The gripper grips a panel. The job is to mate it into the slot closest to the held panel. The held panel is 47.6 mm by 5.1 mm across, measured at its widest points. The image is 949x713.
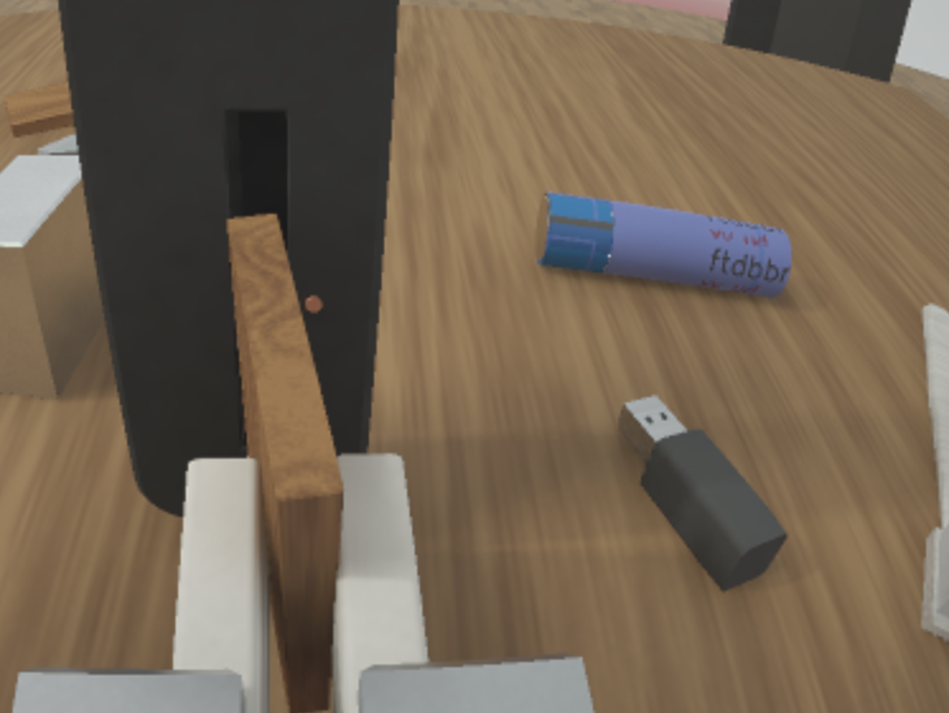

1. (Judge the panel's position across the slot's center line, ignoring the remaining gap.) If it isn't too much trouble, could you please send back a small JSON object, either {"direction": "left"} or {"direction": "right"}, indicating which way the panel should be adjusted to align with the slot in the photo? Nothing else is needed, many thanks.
{"direction": "left"}

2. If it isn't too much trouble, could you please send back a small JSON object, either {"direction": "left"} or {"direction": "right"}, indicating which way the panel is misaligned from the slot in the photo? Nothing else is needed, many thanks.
{"direction": "right"}

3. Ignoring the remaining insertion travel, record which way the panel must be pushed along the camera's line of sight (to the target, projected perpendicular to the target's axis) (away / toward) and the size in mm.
Toward, 7.9 mm

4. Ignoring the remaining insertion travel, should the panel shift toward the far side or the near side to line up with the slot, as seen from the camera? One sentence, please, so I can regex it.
It should shift toward the near side.

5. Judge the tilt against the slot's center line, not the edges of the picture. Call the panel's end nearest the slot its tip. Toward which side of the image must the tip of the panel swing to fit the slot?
Right

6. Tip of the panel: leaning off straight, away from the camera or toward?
Toward

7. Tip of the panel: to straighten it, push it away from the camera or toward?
Away
